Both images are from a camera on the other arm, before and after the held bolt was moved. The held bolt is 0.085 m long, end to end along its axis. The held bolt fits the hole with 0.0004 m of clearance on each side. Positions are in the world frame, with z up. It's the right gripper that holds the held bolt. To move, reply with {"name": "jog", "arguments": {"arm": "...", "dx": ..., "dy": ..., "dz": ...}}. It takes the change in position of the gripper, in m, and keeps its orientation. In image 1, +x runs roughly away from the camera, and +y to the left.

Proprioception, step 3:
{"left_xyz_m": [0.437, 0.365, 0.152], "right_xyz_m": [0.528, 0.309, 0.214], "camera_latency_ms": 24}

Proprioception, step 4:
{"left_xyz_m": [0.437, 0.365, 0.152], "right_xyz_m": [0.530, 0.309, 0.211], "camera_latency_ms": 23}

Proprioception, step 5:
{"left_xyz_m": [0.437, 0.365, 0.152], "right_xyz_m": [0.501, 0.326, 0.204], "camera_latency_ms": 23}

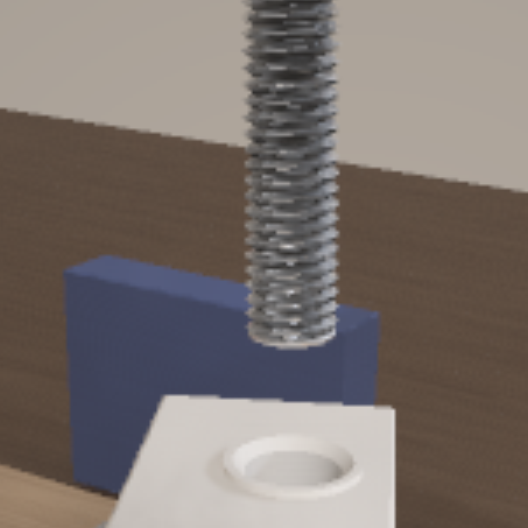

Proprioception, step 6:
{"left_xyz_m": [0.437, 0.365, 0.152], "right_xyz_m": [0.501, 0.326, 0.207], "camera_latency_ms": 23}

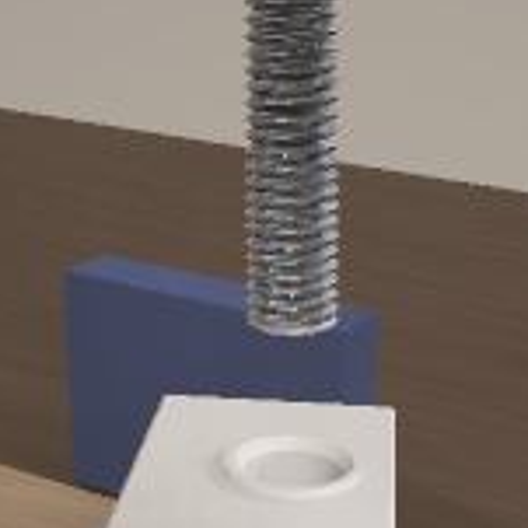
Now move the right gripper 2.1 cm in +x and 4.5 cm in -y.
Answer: {"name": "jog", "arguments": {"arm": "right", "dx": 0.021, "dy": -0.045, "dz": 0.000}}
